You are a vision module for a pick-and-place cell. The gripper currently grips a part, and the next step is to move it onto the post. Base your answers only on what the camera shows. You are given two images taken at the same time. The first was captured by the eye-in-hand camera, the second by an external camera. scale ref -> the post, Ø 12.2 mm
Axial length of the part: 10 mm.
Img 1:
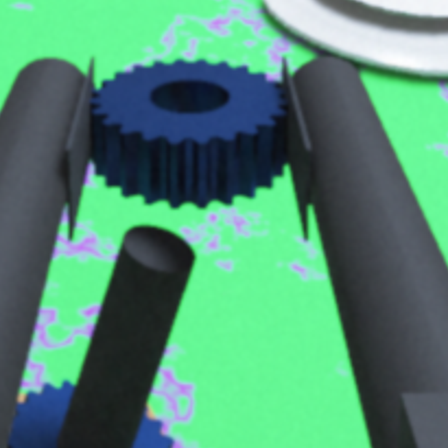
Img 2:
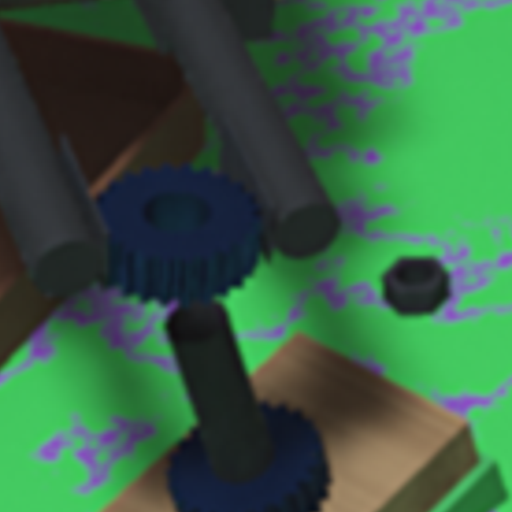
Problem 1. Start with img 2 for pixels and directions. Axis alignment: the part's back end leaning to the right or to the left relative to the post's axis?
Right
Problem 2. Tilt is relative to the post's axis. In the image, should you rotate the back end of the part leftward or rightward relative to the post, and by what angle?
Leftward, 17°
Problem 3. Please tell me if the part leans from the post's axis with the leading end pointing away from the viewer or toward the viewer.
Toward
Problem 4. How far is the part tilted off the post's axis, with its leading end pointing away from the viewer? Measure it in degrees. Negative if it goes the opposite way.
-3
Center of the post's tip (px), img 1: (159, 247)
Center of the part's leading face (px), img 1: (189, 156)
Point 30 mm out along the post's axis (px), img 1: (216, 74)
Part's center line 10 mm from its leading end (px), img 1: (189, 96)
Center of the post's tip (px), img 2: (196, 319)
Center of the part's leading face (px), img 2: (174, 257)
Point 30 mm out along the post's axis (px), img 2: (156, 201)
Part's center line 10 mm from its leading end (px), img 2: (177, 212)
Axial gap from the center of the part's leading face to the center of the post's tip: 16 mm
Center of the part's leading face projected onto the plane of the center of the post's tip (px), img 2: (196, 319)
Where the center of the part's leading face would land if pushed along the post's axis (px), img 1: (159, 247)
